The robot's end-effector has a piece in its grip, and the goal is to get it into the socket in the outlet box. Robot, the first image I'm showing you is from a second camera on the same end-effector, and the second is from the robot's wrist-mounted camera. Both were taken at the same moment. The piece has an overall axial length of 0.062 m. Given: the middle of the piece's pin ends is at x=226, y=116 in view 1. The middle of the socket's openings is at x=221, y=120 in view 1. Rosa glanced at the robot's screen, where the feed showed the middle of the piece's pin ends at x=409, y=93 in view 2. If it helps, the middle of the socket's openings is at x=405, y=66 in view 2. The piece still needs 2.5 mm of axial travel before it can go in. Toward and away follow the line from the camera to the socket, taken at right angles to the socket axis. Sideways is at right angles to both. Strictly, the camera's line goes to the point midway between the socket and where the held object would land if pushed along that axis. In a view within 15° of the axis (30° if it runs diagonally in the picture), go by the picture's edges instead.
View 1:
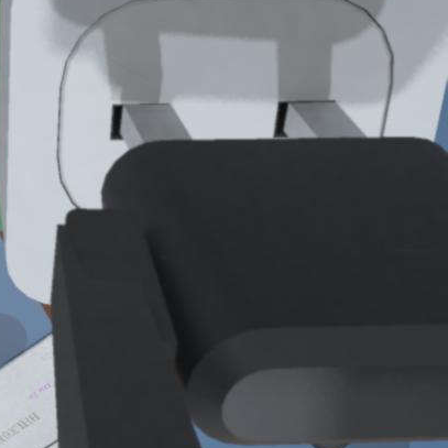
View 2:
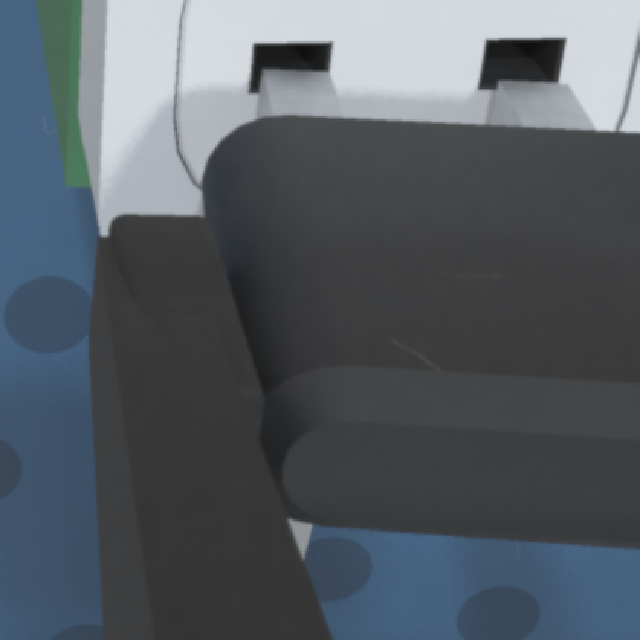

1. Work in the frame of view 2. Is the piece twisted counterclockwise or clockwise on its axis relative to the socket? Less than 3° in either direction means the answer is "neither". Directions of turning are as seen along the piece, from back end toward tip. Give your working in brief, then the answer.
Across its tip, its midline runs from x=259, y=86 to x=562, y=101
Matched to the socket, that would run from x=258, y=91 to x=563, y=95
So it's rolled about 2° clockwise
Answer: neither

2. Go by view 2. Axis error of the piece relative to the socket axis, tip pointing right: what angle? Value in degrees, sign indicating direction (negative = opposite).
4

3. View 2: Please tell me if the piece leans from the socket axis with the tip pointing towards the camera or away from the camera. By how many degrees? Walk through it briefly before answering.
If it were straight, the piece would be seen about 29° from end-on
It's seen about 26° from end-on
Its back end leans 29 - 26 = 3° towards the camera, so its tip points away from the camera
Answer: away, 3°

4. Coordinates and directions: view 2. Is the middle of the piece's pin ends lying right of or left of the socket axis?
left

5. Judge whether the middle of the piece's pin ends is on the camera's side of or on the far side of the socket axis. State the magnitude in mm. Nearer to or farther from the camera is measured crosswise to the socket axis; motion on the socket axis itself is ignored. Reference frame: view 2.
far side, 1.5 mm

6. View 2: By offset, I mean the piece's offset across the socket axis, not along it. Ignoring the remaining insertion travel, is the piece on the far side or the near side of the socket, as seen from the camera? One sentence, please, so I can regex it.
It is on the far side.
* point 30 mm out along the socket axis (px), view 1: x=275, y=228
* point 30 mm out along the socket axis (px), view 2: x=496, y=212
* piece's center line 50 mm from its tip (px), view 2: x=529, y=382
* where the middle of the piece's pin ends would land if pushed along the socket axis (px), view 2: x=403, y=83
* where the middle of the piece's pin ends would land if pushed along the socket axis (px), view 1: x=223, y=108
